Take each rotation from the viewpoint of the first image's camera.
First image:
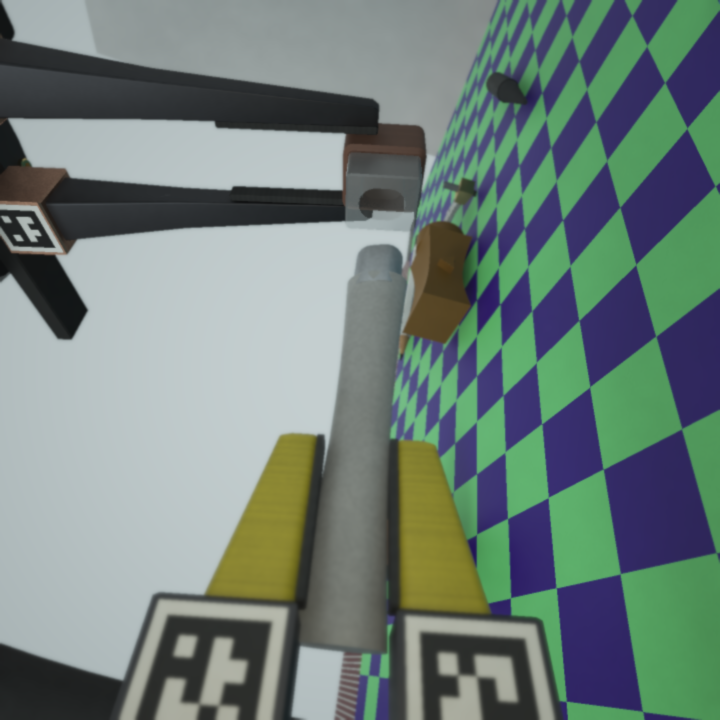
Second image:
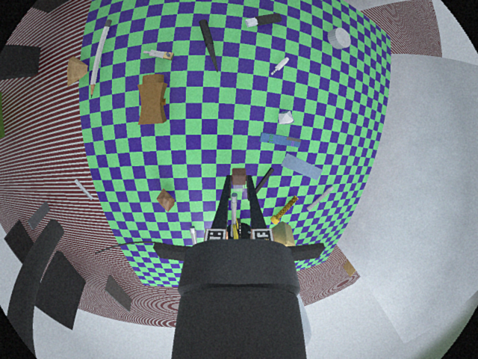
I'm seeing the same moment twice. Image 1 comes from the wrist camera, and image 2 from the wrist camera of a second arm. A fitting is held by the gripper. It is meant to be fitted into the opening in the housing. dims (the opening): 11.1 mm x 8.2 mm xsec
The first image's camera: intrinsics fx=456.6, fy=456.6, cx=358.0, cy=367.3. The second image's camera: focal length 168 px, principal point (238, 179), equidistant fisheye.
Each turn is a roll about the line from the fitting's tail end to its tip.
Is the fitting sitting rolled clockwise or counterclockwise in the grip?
counterclockwise
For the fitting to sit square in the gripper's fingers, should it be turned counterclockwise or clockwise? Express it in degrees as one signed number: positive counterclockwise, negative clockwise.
-12
